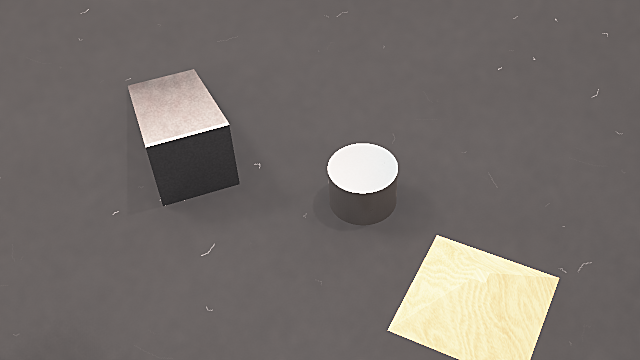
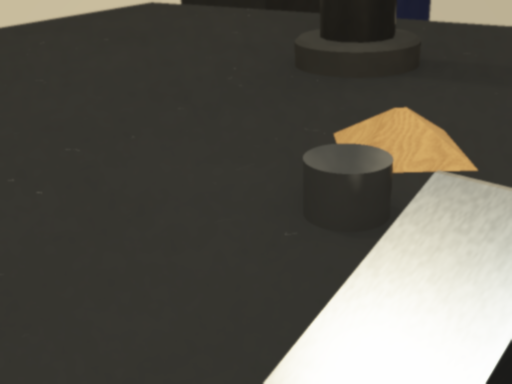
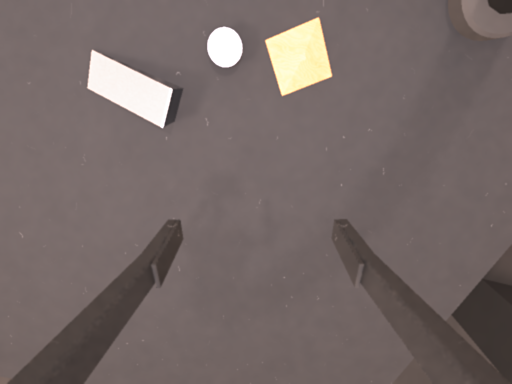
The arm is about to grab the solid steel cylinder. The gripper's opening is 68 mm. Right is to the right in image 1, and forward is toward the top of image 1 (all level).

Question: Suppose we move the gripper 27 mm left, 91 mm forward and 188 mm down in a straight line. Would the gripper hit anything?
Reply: Yes
